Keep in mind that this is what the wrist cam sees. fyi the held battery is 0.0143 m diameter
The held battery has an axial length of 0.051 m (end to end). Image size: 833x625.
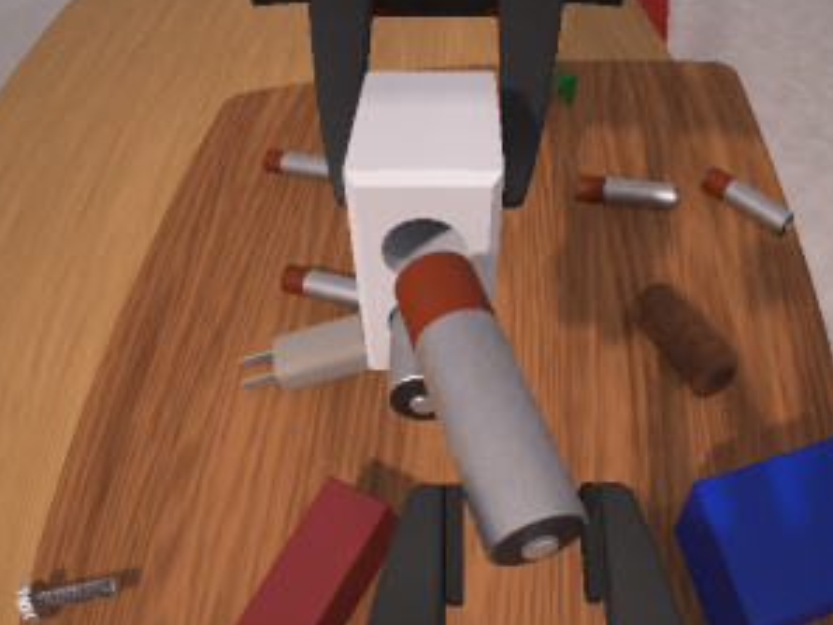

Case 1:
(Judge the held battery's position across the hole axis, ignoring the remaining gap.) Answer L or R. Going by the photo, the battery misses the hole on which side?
R
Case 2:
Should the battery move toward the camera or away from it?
away
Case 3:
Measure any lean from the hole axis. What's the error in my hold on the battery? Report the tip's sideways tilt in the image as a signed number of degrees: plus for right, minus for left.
-17°
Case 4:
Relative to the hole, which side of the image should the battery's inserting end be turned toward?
Right
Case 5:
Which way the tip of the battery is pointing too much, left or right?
It points too much to the left.
